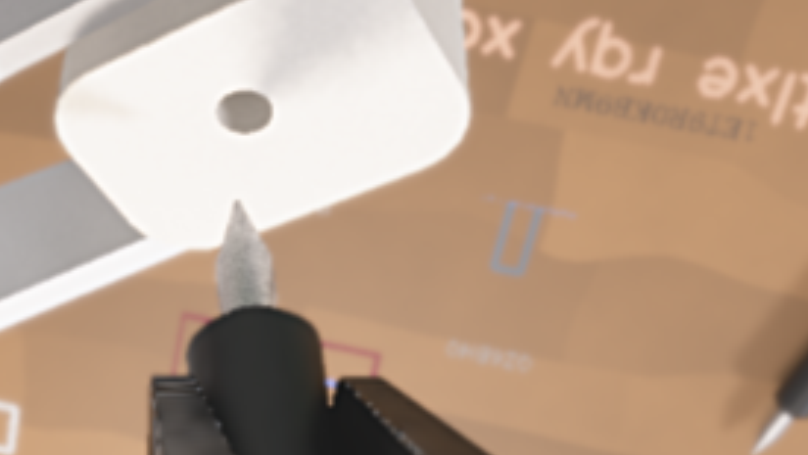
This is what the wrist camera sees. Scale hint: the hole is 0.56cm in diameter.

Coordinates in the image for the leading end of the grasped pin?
x=237, y=201

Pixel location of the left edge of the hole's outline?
x=215, y=111

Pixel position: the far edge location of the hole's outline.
x=243, y=134

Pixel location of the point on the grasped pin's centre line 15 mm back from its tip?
x=250, y=324

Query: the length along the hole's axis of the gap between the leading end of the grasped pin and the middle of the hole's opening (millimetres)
8.5

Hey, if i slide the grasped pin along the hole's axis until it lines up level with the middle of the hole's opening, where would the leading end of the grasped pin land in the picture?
x=240, y=139

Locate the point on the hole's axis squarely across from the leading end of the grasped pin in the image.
x=241, y=175

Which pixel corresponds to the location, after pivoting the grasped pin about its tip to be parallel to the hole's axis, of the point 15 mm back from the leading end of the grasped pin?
x=231, y=323

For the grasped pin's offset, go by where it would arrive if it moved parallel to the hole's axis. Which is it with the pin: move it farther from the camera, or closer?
Move it closer to the camera, 3.4 mm.
